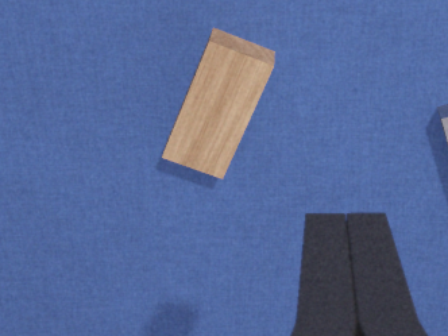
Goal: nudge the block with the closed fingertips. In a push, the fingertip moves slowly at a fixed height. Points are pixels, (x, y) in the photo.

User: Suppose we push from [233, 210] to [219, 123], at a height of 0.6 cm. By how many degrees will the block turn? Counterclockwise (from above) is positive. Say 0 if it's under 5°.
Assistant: 0
